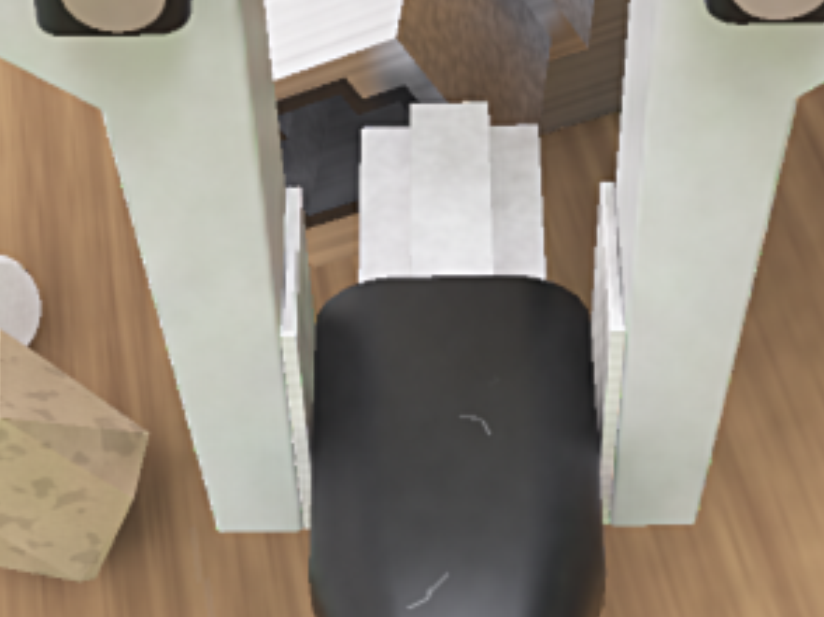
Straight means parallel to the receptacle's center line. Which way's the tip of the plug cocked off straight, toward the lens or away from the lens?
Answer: Away
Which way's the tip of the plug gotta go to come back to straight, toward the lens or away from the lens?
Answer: Toward
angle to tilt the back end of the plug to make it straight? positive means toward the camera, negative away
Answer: -2°
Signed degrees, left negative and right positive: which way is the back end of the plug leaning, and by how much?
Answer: +8°
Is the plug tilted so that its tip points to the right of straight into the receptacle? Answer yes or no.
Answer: no
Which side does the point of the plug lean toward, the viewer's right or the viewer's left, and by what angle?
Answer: The viewer's left, 8°
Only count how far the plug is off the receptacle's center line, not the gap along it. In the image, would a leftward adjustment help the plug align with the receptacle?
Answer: Yes
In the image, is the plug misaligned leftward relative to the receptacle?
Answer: No
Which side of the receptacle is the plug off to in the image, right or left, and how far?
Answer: Right, 6.5 mm
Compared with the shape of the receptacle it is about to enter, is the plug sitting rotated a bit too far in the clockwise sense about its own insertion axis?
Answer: Yes
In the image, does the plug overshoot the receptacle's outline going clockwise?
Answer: Yes.
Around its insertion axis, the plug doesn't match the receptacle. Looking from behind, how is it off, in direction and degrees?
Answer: Clockwise by 30°
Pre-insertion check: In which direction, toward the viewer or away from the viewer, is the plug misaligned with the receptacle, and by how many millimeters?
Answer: Toward the viewer, 4.4 mm
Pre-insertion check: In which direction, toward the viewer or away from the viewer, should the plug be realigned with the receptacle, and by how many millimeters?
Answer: Away from the viewer, 4.4 mm
